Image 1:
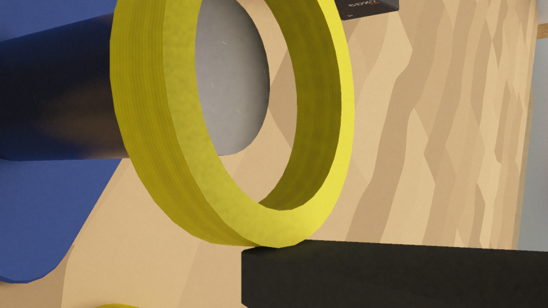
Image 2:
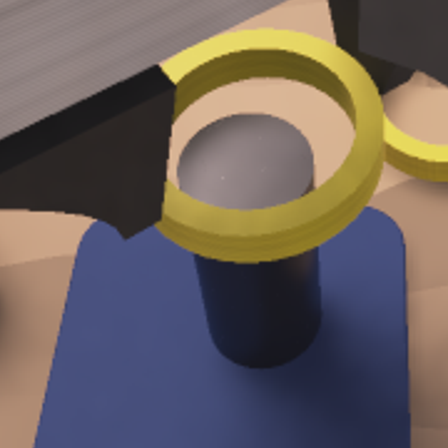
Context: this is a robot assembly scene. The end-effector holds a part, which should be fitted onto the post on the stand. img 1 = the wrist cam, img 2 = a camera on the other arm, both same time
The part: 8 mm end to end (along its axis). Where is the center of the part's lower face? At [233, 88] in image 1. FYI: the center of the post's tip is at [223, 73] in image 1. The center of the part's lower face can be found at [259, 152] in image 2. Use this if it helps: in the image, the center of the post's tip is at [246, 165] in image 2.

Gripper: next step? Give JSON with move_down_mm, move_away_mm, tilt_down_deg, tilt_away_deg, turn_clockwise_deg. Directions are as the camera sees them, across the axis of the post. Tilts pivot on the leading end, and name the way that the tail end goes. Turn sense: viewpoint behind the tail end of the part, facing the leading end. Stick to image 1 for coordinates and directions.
{"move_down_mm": -2.3, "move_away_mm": 1.2, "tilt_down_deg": 2, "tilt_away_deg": 0, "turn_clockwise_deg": 0}

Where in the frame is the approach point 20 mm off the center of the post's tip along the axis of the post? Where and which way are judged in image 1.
[351, 55]

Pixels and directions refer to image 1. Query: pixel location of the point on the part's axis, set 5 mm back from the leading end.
[263, 84]

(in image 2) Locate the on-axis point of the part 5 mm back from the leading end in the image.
[256, 135]

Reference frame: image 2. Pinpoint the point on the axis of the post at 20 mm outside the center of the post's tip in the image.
[236, 89]

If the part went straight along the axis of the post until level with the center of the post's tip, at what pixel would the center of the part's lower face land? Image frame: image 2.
[260, 161]

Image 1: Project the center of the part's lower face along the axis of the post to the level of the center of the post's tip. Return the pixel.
[220, 90]

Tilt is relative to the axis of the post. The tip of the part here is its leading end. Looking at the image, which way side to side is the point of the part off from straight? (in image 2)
Right

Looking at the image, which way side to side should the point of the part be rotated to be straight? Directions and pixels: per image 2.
Left
